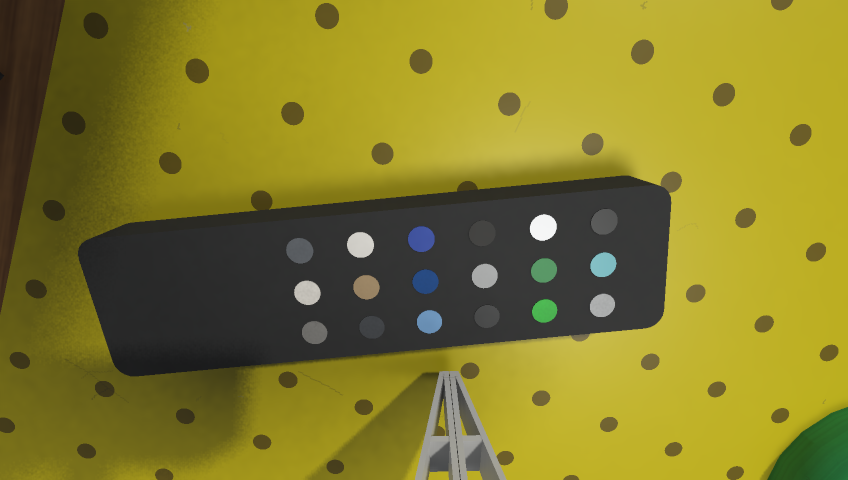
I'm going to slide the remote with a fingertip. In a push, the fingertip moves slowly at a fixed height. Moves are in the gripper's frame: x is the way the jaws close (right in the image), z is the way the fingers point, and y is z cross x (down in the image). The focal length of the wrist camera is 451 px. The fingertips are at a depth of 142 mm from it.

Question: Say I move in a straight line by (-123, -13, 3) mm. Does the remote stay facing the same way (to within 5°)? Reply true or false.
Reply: true

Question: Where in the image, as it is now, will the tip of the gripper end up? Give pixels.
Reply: (39, 351)
